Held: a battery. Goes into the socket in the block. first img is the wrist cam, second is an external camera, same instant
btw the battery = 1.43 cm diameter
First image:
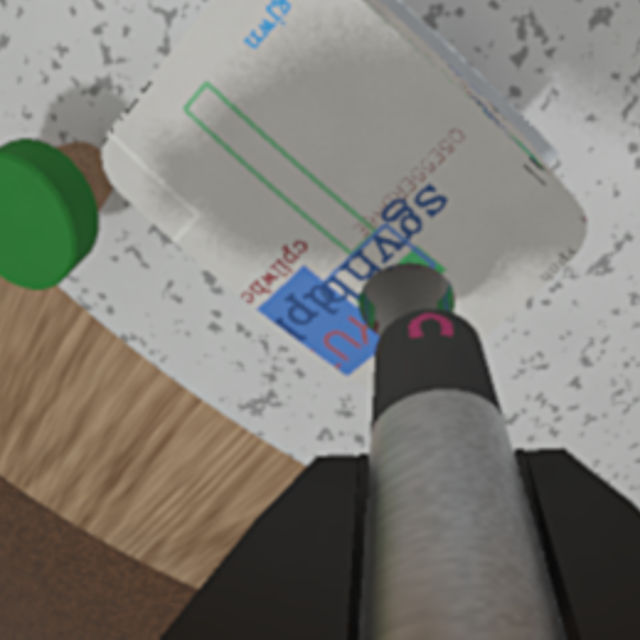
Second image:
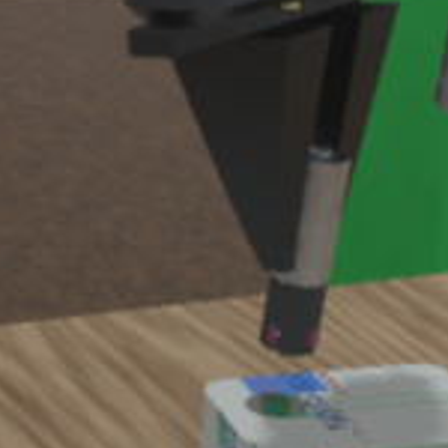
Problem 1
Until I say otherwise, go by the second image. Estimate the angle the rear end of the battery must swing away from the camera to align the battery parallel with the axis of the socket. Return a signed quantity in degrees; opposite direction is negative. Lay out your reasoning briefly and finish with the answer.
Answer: If it were straight, the battery would be seen about 68° from end-on
It's seen about 66° from end-on
Its rear end leans 68 - 66 = 2° closer to the camera, so its tip points farther from the camera
Answer: 2

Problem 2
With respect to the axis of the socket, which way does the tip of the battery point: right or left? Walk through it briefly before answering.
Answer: Tip at (287, 345)
50 mm back along its center line: (321, 153)
If it were straight, that would be at (301, 149)
The difference has a component of 19.9 px right
At about 4.25 px/mm, that's 19.9 / 4.25 = 4.7 mm
Its rear end leans asin(4.7 / 50) = 5° that way, so its tip points left
Answer: left

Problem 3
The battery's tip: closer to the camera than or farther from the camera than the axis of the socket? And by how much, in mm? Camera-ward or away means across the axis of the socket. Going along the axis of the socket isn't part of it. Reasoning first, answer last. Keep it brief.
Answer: The second image: tip at (287, 345), socket at (275, 404)
The first image: tip at (428, 353), socket at (407, 304)
Let g be the gap along the axis, d the offset away from the second image's camera, and s the offset to the right in the second image
s ≈ 2.0 mm
In the second image it looks 14.9 mm out along the axis: 0.92 g + 0.4 d = 14.9
In the first image it looks 2.4 mm across the axis (right is positive): -0.93 d - 0.37 s = 2.4
Solving: g = 17.7 mm, d = -3.4 mm
Answer: closer, 3.4 mm

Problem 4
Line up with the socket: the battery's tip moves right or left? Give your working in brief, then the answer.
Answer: Tip at (287, 345), socket at (275, 404)
Gap along the axis ≈ 17.7 mm
Pushed straight in, it lands at (282, 410)
Its miss has a component of 7.8 px right
Scale that way ≈ 4.01 px/mm
Offset = 7.8 / 4.01 = 1.9 mm
Answer: left
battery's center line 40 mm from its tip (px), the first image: (456, 599)
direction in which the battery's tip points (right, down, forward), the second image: [-0.19, 0.90, 0.39]
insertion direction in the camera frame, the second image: [-0.10, 0.93, 0.37]
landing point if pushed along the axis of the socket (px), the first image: (421, 287)

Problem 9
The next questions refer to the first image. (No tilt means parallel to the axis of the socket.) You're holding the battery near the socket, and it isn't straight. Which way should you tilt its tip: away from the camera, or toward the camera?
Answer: toward

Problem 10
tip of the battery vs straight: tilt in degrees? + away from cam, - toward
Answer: +6°

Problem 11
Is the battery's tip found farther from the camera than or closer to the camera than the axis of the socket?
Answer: closer

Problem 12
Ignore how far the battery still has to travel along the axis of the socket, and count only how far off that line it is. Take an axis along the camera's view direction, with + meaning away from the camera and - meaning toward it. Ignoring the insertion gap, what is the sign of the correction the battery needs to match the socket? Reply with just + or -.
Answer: +
